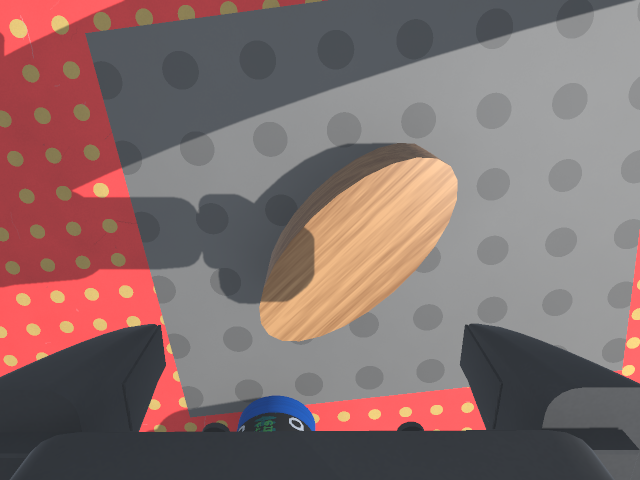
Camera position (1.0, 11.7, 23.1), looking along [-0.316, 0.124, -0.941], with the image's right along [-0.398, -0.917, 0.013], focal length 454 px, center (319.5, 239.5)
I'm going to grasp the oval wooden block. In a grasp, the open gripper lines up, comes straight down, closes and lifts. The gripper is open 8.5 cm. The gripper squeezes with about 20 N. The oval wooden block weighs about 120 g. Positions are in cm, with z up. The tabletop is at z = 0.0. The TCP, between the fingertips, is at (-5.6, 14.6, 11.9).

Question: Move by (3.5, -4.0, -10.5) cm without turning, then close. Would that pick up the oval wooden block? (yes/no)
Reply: no

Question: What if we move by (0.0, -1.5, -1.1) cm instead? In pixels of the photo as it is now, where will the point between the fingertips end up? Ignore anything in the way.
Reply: (358, 308)

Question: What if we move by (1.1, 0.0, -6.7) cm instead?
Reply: (302, 234)

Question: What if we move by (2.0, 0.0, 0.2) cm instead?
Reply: (283, 290)

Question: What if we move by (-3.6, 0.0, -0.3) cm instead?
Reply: (359, 429)

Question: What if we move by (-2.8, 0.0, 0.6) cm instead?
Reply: (352, 432)

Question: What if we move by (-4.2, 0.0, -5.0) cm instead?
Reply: (353, 356)

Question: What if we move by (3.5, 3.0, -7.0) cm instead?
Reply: (212, 210)

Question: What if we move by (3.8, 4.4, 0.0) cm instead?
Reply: (110, 291)
